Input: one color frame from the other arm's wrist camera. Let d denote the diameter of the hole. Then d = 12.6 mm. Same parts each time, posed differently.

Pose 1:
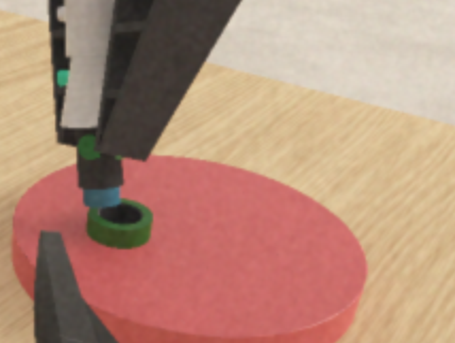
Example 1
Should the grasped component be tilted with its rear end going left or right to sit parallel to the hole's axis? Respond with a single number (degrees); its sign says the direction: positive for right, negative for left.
10
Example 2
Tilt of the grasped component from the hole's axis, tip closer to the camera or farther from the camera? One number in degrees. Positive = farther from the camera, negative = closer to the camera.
-16
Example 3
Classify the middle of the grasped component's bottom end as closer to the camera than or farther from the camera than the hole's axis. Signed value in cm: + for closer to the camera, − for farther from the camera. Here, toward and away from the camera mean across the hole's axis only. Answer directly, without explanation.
0.32
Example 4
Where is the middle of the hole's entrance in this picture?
(120, 213)

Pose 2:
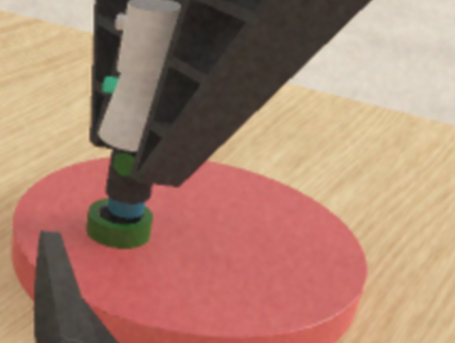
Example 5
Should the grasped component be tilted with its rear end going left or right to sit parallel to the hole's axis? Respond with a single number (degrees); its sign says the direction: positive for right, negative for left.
-1
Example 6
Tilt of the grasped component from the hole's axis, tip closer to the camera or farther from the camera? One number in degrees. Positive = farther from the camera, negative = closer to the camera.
1
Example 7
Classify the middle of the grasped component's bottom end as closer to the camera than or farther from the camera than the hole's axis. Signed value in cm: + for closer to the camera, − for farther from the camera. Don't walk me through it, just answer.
0.05
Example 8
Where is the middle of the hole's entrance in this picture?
(120, 213)

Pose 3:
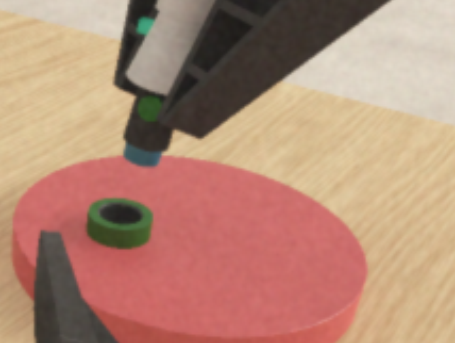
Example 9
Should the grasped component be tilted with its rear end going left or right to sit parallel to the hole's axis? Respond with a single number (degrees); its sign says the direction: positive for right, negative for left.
-8
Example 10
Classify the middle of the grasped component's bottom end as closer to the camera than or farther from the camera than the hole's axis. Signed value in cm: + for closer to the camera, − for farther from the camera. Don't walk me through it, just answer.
-0.30
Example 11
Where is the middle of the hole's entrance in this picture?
(120, 213)

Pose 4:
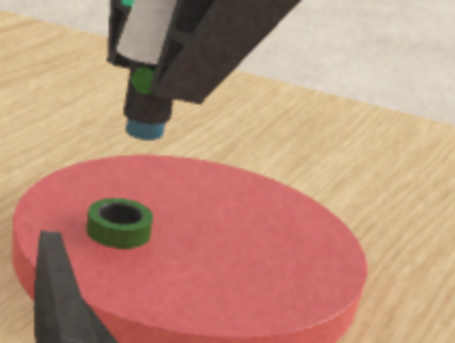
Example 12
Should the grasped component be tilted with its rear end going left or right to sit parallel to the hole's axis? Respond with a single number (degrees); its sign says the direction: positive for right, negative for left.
0
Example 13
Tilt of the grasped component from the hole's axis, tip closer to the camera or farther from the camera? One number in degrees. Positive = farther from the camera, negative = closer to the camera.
0
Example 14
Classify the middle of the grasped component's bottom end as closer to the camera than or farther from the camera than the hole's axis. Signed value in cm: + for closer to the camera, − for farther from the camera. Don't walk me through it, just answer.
-0.23
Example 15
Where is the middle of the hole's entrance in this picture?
(120, 213)

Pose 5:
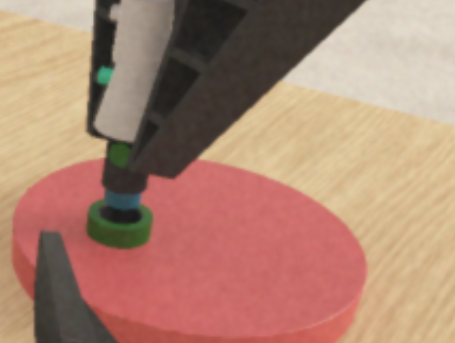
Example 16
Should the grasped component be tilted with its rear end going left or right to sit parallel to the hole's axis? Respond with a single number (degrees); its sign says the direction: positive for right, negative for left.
0
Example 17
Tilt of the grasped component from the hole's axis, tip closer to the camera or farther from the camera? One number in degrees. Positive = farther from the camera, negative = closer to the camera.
0
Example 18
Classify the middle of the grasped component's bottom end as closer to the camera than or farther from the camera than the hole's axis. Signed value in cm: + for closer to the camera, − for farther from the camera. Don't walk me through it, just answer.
-0.06
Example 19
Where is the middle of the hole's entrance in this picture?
(120, 213)

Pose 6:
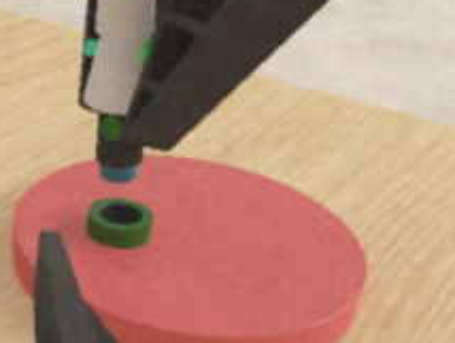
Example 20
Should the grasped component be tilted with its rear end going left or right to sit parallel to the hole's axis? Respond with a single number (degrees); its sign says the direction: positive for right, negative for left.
4
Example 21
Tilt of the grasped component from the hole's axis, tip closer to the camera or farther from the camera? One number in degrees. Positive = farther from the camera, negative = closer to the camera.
3
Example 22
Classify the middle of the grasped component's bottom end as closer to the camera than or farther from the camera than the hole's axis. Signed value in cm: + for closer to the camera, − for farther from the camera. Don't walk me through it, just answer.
0.12
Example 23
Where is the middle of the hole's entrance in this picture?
(120, 213)

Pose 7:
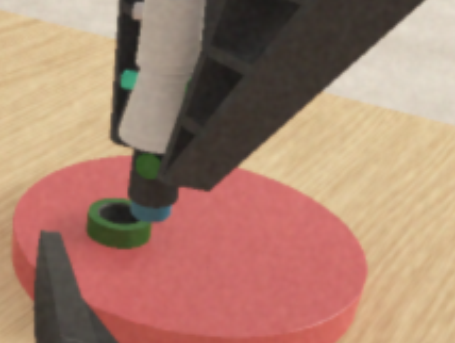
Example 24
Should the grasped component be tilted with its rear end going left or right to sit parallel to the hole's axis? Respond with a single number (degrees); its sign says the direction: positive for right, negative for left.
2
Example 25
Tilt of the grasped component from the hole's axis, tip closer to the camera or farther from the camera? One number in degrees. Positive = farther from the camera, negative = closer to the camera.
4
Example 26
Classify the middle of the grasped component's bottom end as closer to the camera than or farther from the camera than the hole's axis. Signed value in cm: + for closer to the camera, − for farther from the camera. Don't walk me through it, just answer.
1.60
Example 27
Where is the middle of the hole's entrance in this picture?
(120, 213)

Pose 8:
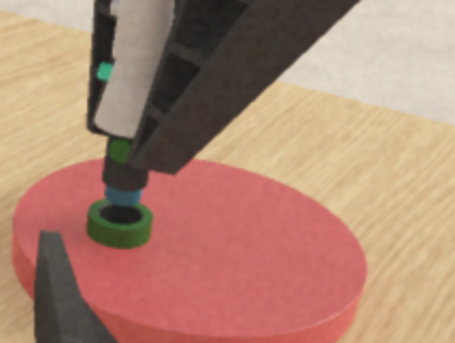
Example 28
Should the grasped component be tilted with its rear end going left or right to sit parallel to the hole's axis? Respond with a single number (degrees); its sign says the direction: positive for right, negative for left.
0
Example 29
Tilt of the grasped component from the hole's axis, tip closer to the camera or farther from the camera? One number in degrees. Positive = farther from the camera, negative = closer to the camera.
0
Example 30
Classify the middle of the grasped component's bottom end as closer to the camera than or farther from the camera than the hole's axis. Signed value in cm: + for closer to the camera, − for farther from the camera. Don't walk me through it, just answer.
0.00
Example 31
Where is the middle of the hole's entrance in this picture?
(120, 213)
